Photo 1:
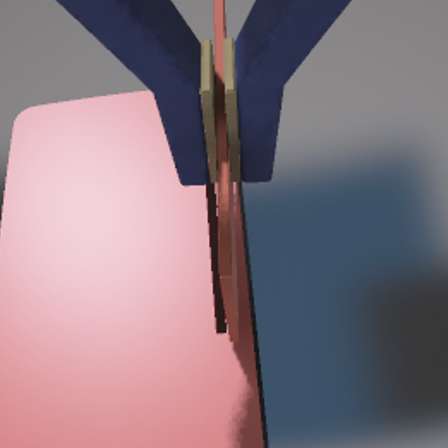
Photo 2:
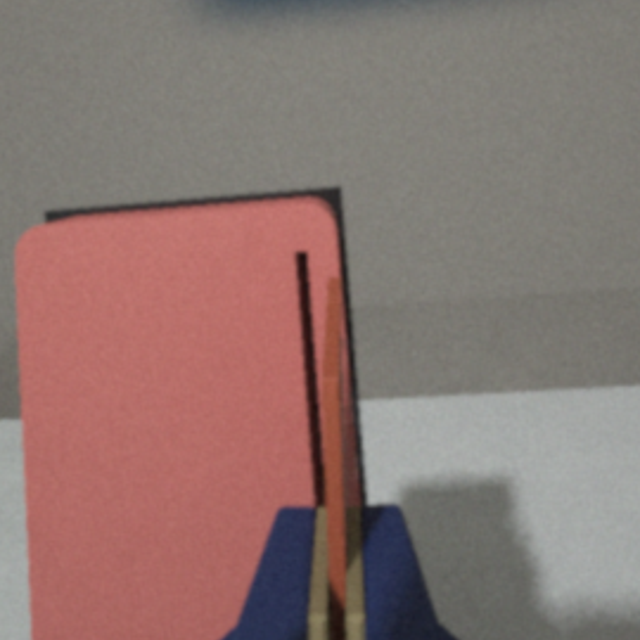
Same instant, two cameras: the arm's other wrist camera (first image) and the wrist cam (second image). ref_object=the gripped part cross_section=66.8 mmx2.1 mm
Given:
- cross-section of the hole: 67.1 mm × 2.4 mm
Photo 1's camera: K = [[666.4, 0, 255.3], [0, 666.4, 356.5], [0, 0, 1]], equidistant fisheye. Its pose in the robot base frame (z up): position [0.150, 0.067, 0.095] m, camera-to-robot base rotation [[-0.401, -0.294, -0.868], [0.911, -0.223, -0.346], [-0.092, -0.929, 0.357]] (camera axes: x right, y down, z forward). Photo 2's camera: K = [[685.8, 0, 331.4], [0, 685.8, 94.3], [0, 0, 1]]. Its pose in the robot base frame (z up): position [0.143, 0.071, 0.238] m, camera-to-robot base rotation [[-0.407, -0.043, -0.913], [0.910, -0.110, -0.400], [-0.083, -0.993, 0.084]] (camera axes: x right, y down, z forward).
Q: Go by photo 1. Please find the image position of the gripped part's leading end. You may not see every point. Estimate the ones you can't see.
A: (229, 205)
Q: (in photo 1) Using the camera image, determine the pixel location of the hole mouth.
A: (212, 207)
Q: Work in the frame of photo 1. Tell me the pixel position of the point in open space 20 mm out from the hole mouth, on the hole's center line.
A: (205, 157)
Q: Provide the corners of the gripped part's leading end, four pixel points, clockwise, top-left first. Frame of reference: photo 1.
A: (222, 94), (230, 94), (239, 338), (229, 338)
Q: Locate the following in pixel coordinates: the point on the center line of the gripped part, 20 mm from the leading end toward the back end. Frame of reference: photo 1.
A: (225, 161)
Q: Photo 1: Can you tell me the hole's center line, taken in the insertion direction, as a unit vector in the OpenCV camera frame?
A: [0.01, 0.36, 0.93]
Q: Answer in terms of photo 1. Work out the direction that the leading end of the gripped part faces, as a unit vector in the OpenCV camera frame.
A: [0.01, 0.25, 0.97]
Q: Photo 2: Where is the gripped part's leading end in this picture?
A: (340, 464)
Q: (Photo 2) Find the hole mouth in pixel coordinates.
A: (315, 435)
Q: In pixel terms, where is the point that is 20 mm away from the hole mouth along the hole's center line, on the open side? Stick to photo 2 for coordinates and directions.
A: (310, 488)
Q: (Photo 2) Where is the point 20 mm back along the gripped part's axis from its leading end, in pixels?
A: (340, 542)
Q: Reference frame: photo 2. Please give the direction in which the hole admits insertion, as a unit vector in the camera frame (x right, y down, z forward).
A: [0.02, 0.08, 1.00]
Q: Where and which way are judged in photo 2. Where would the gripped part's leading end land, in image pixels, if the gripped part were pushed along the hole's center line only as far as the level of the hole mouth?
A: (340, 451)
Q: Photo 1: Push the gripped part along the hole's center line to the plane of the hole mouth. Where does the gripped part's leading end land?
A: (230, 217)
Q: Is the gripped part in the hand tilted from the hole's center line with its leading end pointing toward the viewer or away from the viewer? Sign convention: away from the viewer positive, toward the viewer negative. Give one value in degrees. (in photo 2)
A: -7
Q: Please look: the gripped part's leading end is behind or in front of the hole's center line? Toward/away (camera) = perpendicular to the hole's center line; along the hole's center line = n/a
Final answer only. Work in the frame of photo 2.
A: behind
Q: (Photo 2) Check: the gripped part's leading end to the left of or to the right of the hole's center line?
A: right
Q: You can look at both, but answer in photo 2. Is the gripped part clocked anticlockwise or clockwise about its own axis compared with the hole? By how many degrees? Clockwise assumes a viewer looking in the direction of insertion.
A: 3 degrees clockwise
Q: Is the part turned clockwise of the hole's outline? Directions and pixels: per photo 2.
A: Yes.
